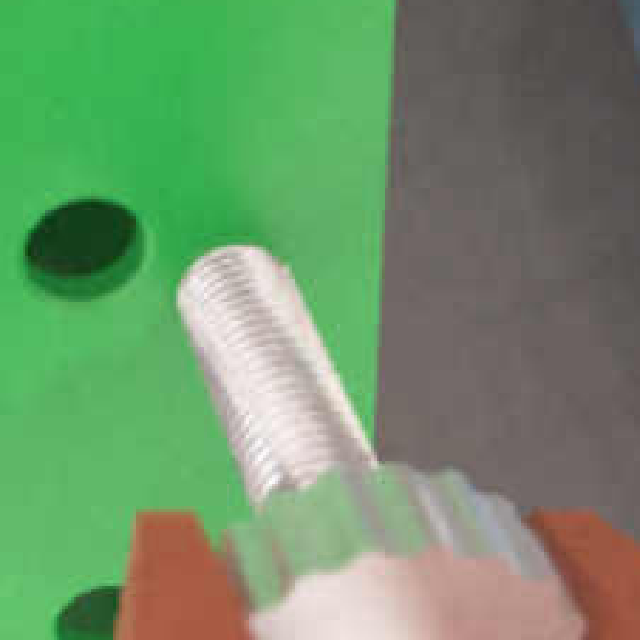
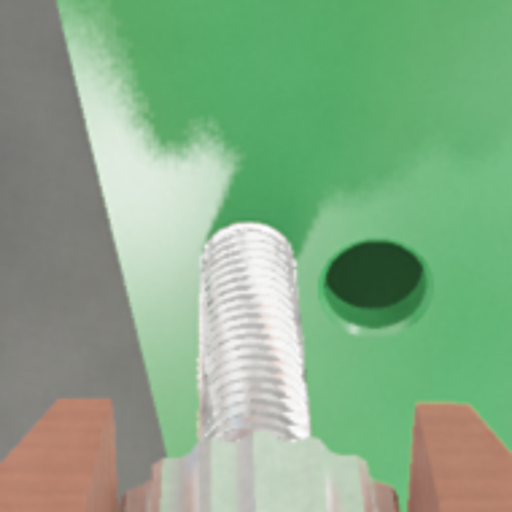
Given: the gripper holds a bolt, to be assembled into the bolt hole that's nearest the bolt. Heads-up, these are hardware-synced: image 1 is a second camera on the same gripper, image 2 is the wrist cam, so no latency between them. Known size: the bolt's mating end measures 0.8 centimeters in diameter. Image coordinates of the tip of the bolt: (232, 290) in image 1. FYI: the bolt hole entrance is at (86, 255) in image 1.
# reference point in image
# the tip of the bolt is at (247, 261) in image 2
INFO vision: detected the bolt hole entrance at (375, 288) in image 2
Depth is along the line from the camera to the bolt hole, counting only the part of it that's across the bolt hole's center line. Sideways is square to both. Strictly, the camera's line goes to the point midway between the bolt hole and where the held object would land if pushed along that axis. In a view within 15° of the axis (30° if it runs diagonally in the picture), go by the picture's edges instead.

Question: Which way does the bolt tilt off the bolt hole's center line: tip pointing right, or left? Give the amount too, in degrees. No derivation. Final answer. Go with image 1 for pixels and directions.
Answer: right, 1°
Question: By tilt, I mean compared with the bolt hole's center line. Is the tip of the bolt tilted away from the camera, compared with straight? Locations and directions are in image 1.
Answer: Yes
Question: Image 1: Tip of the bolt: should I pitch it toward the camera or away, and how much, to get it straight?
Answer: Toward, 3°
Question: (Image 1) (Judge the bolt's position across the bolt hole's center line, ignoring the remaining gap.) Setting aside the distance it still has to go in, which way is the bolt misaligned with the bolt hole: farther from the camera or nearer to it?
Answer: Farther
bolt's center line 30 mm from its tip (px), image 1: (345, 561)
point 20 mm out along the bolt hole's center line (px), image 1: (143, 430)
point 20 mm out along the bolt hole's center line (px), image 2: (393, 433)
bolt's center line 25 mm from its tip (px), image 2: (255, 460)
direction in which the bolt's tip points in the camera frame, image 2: [-0.02, -0.52, 0.86]
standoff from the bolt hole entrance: 0 mm
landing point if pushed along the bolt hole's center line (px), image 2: (247, 258)
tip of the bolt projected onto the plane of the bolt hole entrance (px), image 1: (231, 287)
